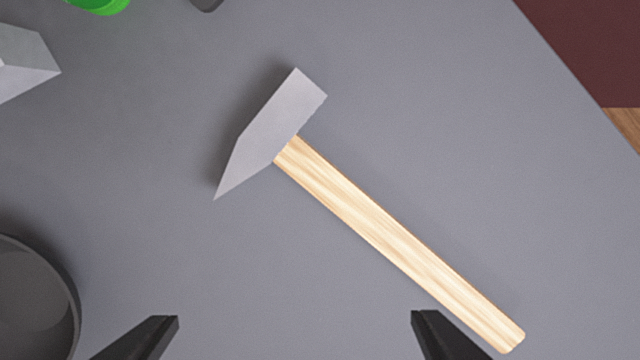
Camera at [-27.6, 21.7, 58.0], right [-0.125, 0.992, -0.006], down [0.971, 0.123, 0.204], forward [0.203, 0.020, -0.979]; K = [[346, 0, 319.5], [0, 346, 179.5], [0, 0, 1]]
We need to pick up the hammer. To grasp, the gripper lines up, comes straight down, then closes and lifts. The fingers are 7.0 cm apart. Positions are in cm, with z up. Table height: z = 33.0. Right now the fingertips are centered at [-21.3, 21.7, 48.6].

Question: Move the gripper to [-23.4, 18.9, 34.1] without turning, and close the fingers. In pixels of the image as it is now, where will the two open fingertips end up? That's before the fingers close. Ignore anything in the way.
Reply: [224, 165] and [324, 162]

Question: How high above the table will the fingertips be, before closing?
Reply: 1.1 cm

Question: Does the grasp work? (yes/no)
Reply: no
